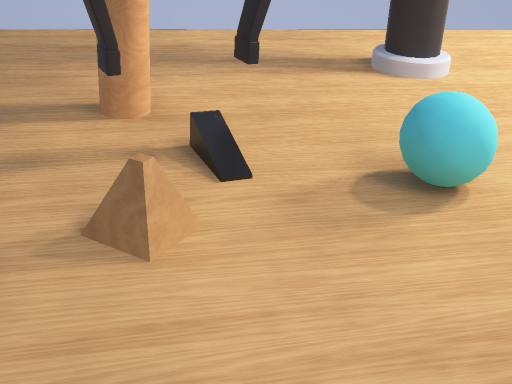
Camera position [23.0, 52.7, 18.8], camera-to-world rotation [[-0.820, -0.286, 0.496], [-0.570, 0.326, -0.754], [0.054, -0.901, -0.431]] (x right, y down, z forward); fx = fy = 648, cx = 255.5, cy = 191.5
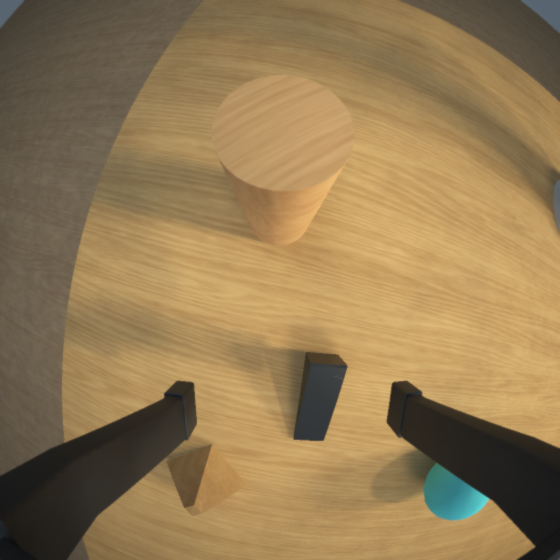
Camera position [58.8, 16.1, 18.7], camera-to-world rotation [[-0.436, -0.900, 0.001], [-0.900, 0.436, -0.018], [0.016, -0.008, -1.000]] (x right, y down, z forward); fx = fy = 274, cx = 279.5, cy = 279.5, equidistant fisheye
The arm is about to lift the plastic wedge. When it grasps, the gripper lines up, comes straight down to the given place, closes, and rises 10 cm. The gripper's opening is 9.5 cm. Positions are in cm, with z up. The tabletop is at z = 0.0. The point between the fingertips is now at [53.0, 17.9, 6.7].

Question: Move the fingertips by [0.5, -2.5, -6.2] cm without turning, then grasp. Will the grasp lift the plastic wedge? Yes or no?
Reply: Yes

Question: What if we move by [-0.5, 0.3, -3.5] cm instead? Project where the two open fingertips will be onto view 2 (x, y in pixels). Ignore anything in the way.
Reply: [212, 389] and [366, 389]

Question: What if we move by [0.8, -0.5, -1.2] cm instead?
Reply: [202, 378] and [383, 378]

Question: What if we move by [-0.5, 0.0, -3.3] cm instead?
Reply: [214, 387] and [370, 387]

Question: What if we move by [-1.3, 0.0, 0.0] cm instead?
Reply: [208, 424] and [395, 421]

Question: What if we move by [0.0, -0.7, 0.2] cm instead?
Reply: [207, 400] and [402, 397]

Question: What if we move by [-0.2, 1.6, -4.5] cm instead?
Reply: [194, 385] and [341, 389]

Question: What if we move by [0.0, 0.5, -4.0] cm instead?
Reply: [206, 380] and [357, 381]

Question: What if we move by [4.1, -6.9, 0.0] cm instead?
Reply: [288, 262] and [467, 269]
